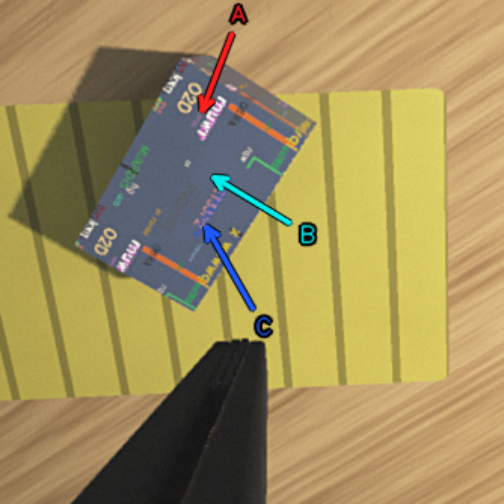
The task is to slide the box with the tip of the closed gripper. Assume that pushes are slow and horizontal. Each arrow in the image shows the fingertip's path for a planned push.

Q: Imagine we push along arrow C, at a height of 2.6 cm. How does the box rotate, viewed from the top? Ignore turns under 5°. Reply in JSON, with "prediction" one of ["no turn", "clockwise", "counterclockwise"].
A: {"prediction": "clockwise"}
